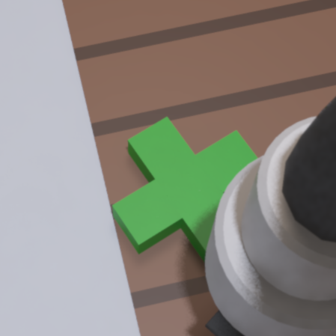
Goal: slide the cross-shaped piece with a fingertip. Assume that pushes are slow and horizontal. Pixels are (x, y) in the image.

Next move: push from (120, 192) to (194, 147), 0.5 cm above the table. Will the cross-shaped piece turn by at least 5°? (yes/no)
yes
